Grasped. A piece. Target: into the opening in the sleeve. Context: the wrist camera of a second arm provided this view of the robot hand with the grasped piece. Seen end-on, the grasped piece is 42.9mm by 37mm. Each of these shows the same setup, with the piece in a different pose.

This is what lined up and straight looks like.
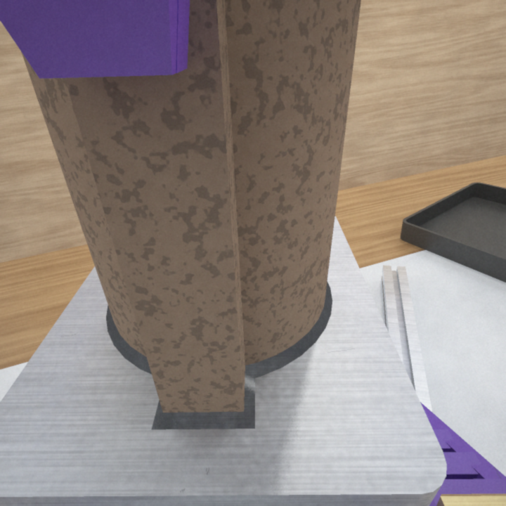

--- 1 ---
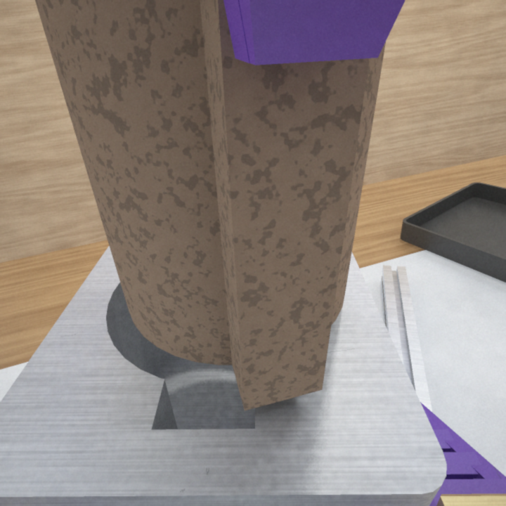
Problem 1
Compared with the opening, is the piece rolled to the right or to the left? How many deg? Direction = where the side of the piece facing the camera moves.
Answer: right, 16 degrees
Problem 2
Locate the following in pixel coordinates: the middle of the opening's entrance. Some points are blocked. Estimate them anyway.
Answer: x=221, y=290

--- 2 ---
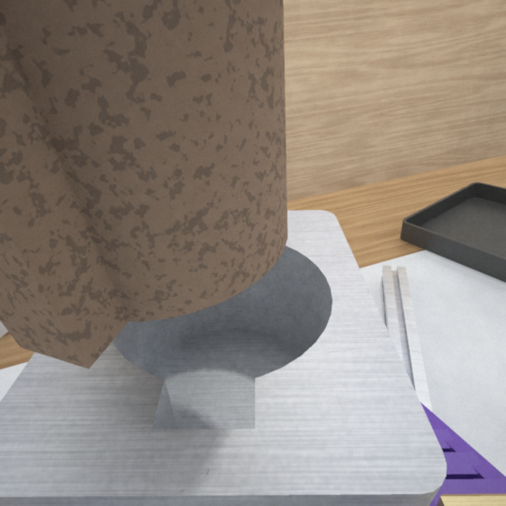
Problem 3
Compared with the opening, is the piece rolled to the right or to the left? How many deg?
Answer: left, 20 degrees
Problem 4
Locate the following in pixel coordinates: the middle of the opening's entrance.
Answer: x=221, y=290

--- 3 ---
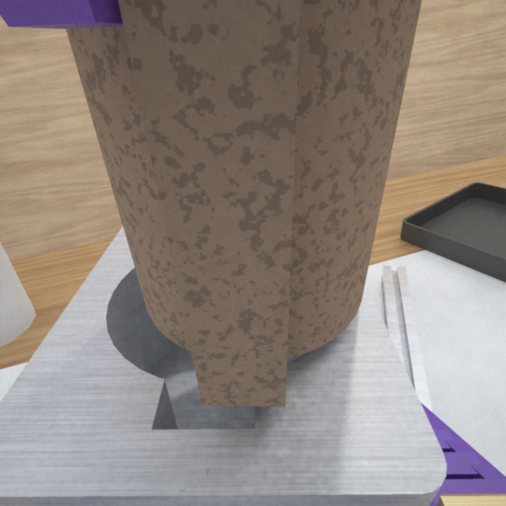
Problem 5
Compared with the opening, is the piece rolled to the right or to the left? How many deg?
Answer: left, 3 degrees
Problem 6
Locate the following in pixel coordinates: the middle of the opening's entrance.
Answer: x=221, y=290

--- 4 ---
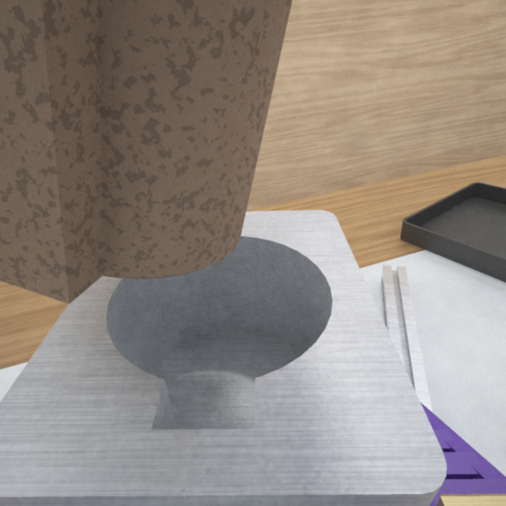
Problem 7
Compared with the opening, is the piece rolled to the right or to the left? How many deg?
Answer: left, 13 degrees
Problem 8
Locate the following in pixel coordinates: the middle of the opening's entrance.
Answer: x=221, y=290

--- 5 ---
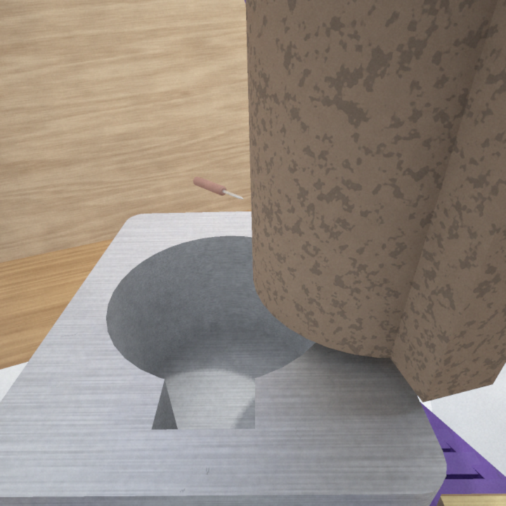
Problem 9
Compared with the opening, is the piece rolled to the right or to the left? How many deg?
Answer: right, 14 degrees
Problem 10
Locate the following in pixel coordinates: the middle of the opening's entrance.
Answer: x=221, y=290
